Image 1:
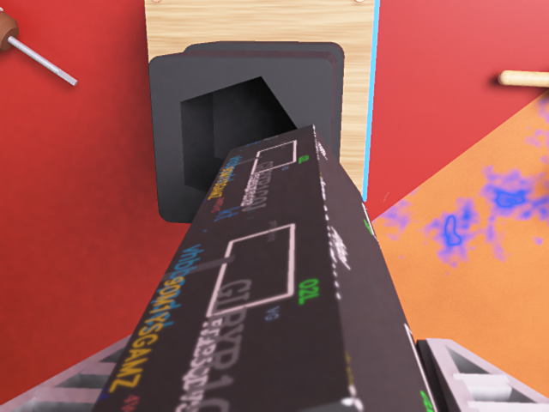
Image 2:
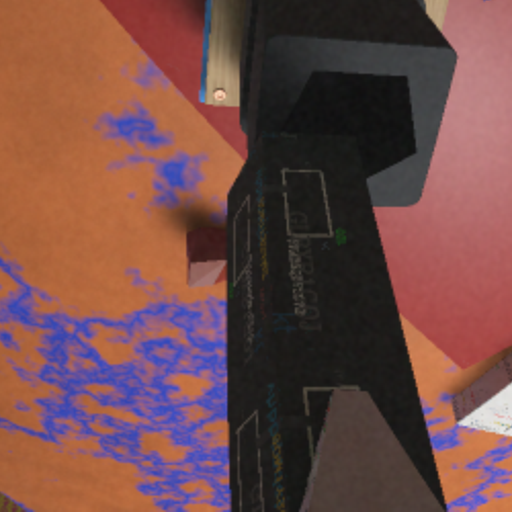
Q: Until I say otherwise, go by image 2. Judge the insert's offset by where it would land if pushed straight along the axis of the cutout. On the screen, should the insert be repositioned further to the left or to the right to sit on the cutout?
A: It should be repositioned further to the right.

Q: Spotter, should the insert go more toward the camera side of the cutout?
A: Yes

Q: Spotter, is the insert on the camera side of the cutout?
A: No

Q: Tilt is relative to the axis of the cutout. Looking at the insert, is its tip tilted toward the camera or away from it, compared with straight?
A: toward

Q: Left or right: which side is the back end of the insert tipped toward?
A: Left
